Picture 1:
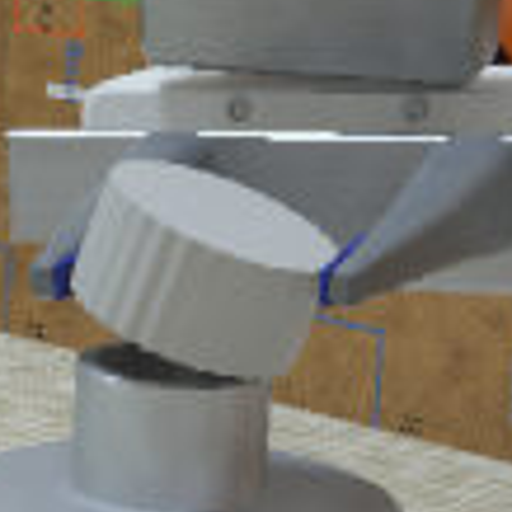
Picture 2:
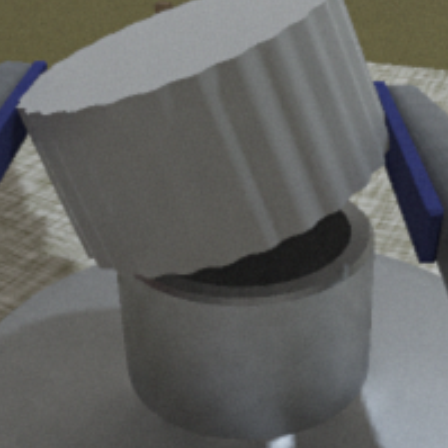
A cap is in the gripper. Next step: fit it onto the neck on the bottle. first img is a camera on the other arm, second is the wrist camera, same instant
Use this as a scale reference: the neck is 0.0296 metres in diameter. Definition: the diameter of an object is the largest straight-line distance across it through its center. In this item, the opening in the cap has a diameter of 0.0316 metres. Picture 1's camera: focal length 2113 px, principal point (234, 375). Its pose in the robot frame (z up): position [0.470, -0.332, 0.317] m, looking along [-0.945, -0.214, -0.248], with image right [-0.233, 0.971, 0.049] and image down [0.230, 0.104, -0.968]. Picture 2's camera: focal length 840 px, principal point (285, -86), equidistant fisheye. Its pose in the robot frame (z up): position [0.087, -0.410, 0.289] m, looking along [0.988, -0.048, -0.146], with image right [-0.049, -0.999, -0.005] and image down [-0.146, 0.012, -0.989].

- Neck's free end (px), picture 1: (174, 360)
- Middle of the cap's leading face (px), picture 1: (182, 319)
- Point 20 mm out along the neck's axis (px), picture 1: (179, 229)
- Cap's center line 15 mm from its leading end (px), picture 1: (218, 230)
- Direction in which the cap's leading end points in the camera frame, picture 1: [-0.36, 0.86, 0.35]
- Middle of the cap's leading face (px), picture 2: (234, 183)
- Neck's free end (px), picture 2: (244, 228)
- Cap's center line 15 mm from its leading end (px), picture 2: (183, 61)
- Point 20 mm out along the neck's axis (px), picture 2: (240, 63)
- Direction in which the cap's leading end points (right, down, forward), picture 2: [0.34, 0.93, 0.11]
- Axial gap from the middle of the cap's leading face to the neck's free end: 6.2 mm
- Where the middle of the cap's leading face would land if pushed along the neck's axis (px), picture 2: (236, 232)
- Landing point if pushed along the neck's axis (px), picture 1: (181, 360)

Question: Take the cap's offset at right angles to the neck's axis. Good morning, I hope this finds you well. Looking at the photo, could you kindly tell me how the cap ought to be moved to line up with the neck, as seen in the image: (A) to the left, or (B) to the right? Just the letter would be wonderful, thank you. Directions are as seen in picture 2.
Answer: B

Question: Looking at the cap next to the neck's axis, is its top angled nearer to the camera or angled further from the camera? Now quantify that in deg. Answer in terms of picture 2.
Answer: Further, 3 deg

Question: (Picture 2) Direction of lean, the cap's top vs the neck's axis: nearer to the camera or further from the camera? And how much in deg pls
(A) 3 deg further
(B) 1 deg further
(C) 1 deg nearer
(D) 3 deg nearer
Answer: A

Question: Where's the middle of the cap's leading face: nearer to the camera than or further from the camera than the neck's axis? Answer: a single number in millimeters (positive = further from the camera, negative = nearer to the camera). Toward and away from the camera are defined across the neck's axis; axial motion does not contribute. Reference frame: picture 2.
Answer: -0.8

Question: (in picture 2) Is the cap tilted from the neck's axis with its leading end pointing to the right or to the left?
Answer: Right

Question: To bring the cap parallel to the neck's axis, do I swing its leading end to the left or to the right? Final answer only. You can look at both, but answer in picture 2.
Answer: Left

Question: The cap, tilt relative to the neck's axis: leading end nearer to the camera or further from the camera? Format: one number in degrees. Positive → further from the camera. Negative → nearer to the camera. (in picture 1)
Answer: 8

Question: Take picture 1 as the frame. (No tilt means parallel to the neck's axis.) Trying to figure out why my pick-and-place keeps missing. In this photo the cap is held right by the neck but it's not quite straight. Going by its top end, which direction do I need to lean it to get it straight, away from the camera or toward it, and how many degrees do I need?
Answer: Away from the camera, 8°
